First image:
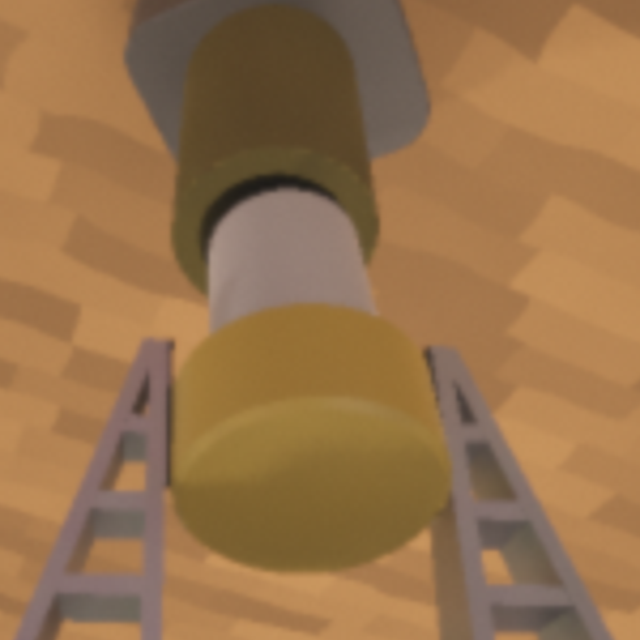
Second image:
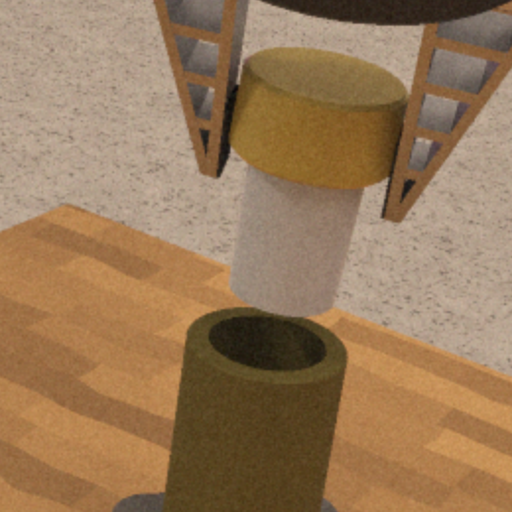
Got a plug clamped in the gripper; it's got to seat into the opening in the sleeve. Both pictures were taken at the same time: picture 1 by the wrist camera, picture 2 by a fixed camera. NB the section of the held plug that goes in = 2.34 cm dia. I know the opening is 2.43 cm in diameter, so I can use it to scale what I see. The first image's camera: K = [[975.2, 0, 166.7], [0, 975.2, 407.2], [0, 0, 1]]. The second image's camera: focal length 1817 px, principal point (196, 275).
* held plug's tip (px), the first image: (283, 252)
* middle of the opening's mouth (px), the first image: (274, 238)
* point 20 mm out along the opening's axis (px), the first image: (276, 321)
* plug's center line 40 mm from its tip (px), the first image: (306, 454)
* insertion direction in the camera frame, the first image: [0.06, -0.72, 0.69]
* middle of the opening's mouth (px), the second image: (267, 342)
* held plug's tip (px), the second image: (281, 291)
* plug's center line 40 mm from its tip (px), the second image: (320, 108)
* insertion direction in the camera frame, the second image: [-0.12, 0.90, 0.42]
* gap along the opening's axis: 0.98 cm
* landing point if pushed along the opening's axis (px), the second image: (275, 333)
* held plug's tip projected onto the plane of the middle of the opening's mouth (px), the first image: (281, 214)
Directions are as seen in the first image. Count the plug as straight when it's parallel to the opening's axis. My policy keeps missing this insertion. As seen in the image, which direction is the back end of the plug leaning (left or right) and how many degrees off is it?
Right, 3 degrees
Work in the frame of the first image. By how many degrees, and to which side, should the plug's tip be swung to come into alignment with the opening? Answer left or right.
3 degrees, right
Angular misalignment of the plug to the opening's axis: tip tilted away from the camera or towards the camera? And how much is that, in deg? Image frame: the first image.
towards, 1 deg
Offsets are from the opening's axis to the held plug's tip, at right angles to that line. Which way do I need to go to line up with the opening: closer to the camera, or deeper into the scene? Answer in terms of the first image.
Deeper into the scene.
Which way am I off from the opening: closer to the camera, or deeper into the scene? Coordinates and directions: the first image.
Closer to the camera.
